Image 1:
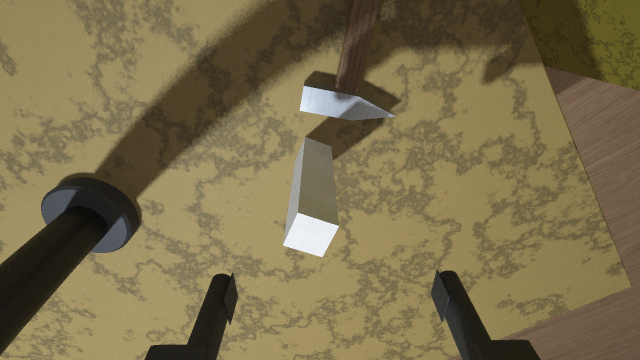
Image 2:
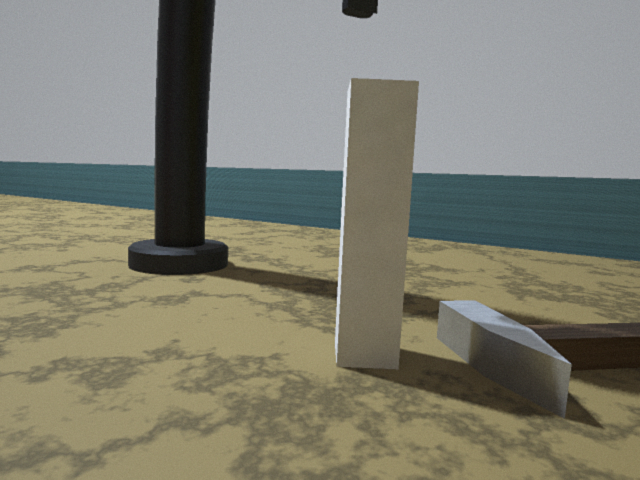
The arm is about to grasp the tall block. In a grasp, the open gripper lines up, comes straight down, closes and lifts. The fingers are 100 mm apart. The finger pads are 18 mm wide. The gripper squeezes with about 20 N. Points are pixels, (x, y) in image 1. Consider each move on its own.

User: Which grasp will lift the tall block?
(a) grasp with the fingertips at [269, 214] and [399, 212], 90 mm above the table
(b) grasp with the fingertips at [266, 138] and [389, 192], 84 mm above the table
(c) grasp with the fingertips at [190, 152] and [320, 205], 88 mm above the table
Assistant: (a)
